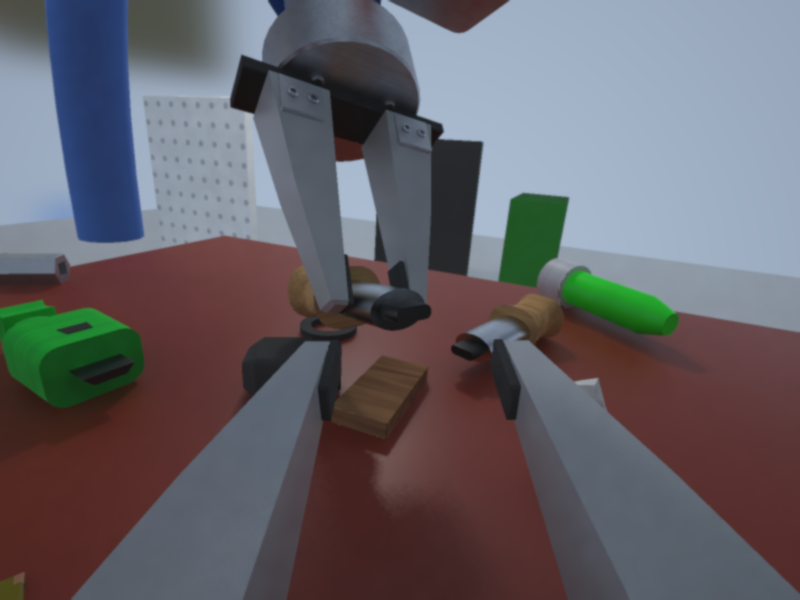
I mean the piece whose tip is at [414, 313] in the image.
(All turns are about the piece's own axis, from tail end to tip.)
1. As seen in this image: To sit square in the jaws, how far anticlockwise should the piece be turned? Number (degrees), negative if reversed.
-10.2
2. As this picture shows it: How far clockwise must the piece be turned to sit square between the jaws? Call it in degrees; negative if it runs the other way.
10.2
